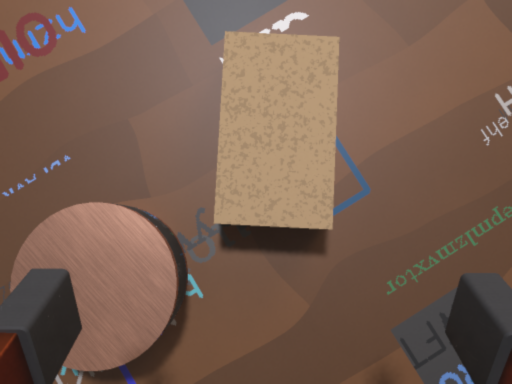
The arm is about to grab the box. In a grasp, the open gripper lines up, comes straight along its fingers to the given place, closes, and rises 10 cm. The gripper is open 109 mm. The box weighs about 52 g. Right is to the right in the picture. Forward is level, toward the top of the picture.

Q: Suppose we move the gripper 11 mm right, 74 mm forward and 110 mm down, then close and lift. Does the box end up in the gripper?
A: Yes.

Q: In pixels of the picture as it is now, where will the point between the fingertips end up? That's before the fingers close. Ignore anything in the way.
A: [279, 135]
